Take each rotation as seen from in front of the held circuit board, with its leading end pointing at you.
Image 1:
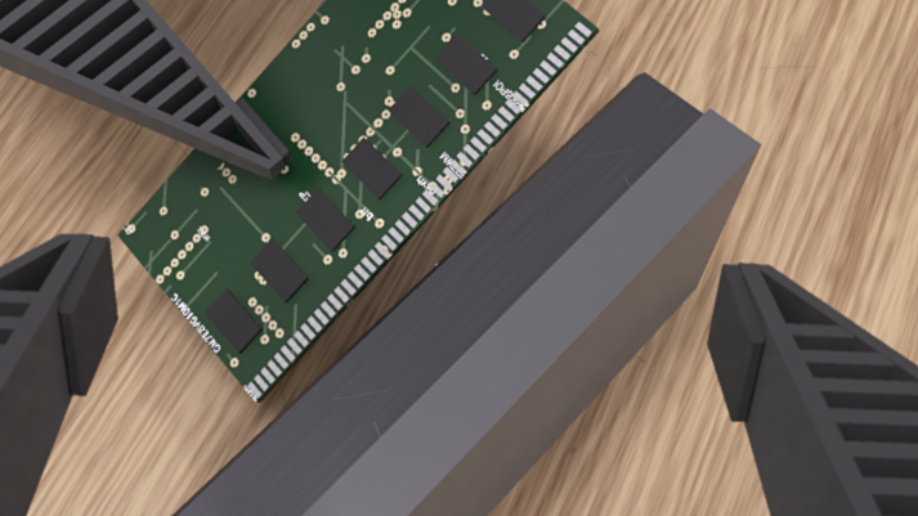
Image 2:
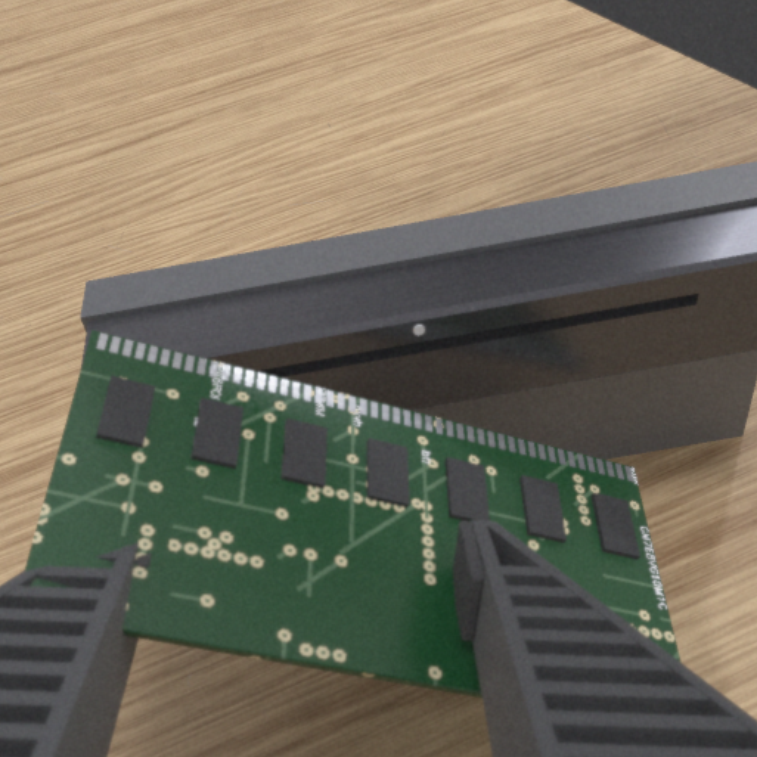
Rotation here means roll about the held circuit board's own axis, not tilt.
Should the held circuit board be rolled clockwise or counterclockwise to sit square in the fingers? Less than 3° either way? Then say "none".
Clockwise
